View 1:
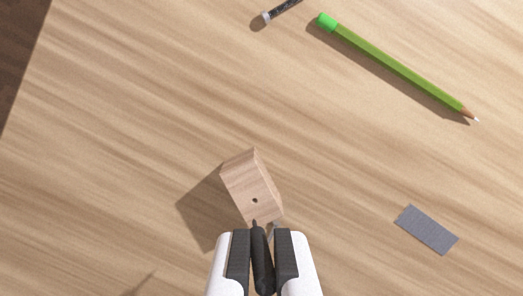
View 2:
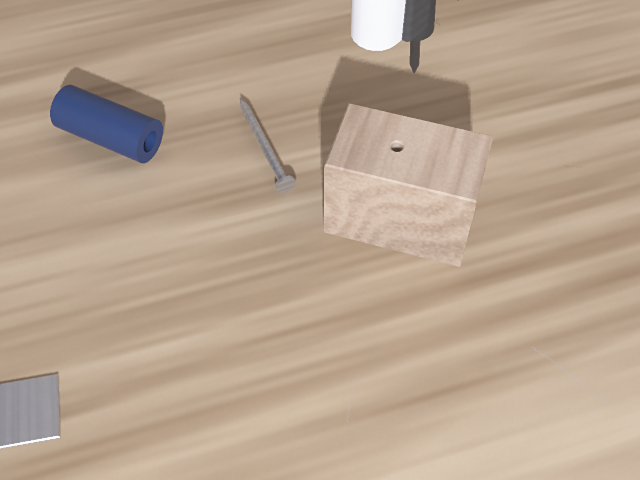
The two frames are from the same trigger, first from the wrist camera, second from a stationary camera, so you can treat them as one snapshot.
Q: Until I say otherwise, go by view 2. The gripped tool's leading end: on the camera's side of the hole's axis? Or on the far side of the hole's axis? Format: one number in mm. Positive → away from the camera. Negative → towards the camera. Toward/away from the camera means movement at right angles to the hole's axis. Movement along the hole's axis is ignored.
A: -1
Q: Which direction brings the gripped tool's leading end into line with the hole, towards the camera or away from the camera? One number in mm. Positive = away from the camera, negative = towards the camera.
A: 1
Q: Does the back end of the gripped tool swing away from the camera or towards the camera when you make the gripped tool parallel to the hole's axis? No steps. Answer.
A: Away
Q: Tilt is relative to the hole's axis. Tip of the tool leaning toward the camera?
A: No
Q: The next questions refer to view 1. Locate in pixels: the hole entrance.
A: (254,201)
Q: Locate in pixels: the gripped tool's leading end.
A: (253,218)
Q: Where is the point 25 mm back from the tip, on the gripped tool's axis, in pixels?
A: (259,247)
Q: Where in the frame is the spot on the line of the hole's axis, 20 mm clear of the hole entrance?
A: (253,216)
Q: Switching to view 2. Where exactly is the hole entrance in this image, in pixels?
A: (396,146)
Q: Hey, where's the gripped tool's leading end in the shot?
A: (414,73)
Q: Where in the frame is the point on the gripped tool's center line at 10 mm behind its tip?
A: (415,42)
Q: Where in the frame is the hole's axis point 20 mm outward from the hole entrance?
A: (403,90)
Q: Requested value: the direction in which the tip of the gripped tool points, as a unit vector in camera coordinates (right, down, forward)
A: [0.07, 0.48, 0.88]
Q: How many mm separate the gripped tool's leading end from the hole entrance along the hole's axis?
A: 27 mm
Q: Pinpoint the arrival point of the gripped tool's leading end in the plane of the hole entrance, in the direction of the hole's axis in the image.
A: (404,151)
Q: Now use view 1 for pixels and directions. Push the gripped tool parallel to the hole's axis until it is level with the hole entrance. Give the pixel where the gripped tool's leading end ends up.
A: (254,196)
